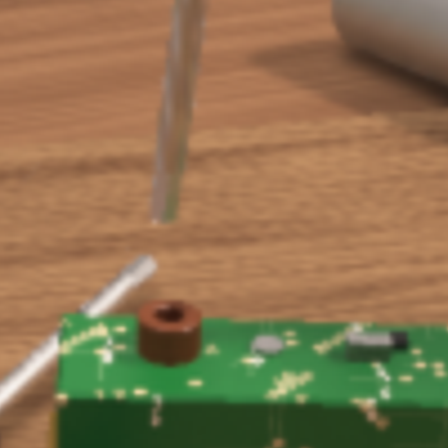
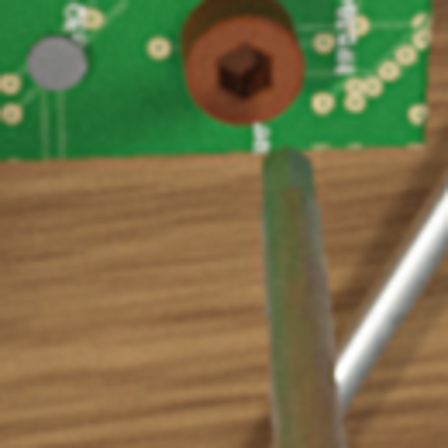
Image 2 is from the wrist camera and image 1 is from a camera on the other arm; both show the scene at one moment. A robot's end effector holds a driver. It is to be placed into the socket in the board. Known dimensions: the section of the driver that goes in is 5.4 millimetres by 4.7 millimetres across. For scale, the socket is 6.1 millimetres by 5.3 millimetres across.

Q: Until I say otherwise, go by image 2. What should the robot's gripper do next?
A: Tilt the driver's tail end 4° right and 4° farther from the camera, pivoting on its tip. Move the driver 1.5 mm left and 1.9 mm closer to the camera. Then push it straight in.
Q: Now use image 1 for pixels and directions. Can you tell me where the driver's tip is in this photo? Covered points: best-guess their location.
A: (162, 217)
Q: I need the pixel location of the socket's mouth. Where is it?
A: (169, 313)
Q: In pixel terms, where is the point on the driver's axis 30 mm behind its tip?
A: (183, 57)
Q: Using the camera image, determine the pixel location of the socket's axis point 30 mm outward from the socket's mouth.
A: (175, 159)
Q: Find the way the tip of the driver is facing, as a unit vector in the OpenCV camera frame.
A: [-0.19, 0.77, 0.60]
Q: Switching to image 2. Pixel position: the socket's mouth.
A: (246, 73)
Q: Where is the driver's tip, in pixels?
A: (286, 170)
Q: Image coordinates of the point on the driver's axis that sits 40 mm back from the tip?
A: (303, 369)
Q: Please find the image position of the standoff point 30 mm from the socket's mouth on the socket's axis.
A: (280, 215)
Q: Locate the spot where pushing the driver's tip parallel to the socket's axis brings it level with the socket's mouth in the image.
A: (264, 86)
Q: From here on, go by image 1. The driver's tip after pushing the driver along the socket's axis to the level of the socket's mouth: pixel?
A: (159, 309)
